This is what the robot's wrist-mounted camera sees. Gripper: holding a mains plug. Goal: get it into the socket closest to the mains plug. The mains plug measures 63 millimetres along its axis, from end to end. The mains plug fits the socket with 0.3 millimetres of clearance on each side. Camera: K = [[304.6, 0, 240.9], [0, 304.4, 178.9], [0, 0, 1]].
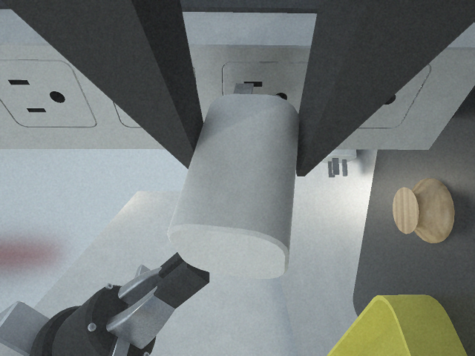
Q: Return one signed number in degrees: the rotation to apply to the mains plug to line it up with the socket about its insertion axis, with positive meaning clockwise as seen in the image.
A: 7
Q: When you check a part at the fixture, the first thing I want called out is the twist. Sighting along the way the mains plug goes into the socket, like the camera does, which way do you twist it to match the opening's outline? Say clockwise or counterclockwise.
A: clockwise
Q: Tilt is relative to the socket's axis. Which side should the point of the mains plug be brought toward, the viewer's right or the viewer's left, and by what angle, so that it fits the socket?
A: The viewer's left, 11°
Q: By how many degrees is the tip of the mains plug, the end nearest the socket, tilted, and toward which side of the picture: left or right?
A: 11° to the right
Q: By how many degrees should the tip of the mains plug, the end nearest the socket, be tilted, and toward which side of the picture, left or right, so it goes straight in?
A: 11° to the left
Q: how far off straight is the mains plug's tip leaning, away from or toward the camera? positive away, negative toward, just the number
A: -2°
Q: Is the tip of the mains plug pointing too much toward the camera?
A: Yes
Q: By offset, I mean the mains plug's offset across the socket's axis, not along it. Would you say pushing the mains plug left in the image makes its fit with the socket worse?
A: Yes
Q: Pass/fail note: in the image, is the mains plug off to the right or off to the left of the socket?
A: Off to the left
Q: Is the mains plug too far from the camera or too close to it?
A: Too close to the camera, by 2.8 mm.
